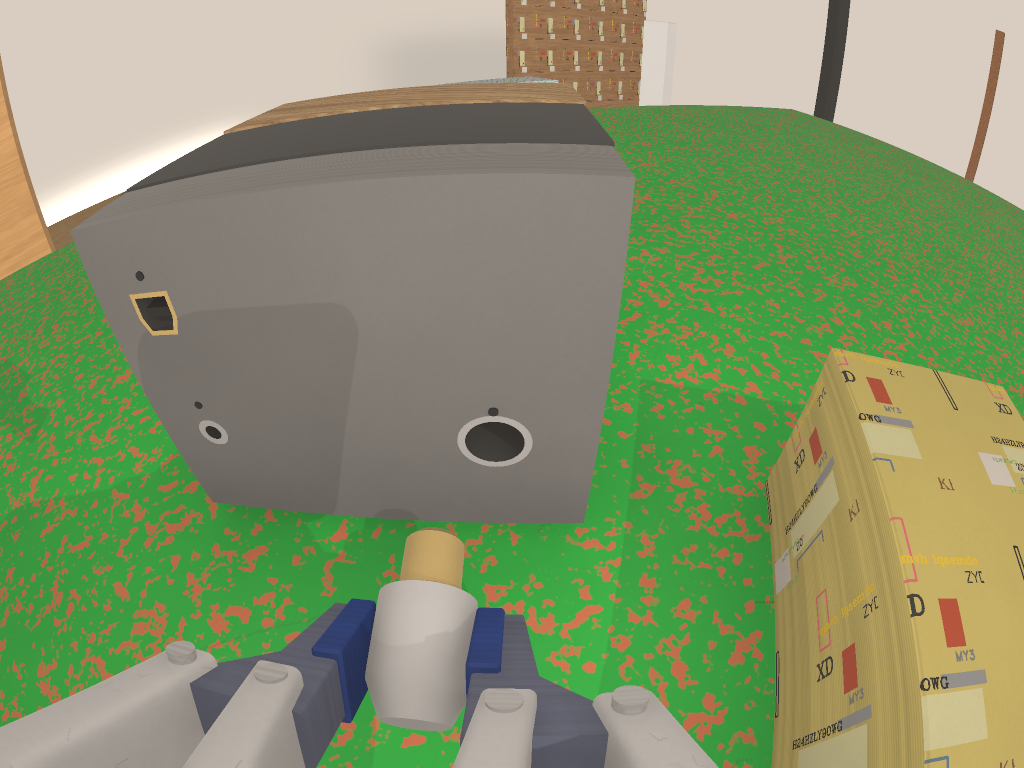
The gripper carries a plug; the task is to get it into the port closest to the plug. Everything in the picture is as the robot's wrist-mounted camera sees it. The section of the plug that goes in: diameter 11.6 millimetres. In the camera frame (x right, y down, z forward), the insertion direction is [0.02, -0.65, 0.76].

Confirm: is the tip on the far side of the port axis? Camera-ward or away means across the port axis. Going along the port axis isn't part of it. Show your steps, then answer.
Tip at (436, 538), port at (494, 442)
Gap along the axis ≈ 16.6 mm
Pushed straight in, it lands at (444, 473)
Its miss has a component of 35.9 px to the far side
Scale that way ≈ 3.05 px/mm
Offset = 35.9 / 3.05 = 11.8 mm
=> yes
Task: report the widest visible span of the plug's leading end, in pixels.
41
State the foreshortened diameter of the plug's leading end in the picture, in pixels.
20
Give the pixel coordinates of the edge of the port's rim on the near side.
(498, 421)
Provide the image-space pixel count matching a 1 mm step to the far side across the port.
3.3
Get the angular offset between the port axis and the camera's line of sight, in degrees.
48
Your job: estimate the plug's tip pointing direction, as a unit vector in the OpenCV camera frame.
[0.02, -0.65, 0.76]
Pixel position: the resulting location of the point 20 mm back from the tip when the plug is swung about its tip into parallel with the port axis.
(424, 631)
